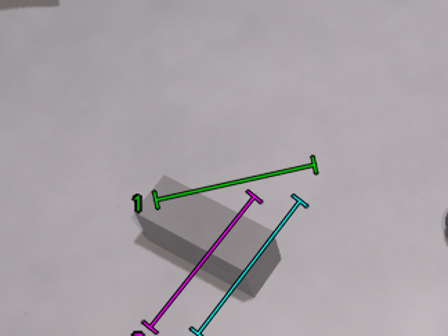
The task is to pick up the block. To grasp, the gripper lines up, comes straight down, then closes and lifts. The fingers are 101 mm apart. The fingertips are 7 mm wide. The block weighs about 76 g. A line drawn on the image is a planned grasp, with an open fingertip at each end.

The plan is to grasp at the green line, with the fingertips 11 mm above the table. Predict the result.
A finger catches its edge, and pushes it aside.
